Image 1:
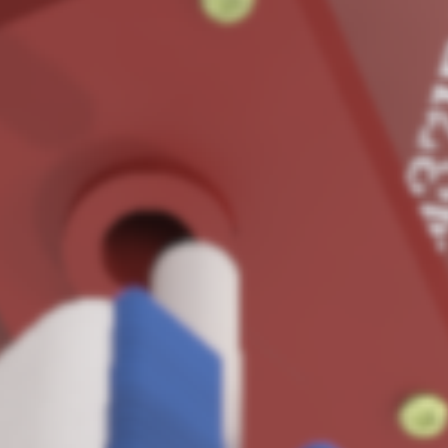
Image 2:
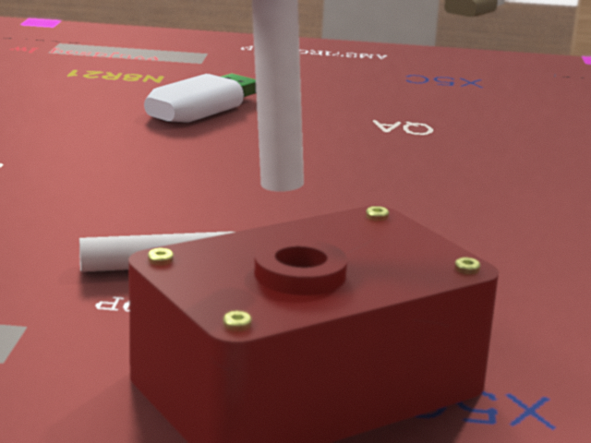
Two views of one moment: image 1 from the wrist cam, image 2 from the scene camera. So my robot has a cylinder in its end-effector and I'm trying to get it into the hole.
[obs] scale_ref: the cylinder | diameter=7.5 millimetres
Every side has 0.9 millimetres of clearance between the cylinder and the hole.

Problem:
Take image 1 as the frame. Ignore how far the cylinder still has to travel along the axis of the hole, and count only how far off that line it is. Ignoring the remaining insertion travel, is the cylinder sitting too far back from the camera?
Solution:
No.
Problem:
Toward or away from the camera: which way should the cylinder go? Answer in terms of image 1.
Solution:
Away from the camera
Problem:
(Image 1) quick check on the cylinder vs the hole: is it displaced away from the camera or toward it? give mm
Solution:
toward the camera, 3.4 mm
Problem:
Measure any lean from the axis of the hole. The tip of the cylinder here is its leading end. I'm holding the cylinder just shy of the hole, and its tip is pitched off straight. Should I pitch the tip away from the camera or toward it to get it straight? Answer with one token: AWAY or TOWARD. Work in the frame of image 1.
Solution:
TOWARD
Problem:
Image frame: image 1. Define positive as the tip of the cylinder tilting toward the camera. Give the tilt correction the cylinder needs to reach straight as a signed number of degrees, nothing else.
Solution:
4.8
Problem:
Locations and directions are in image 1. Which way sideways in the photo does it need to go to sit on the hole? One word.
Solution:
left
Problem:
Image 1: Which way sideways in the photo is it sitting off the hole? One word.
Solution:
right
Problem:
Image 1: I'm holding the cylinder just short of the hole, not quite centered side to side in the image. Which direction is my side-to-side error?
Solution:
Rightward.
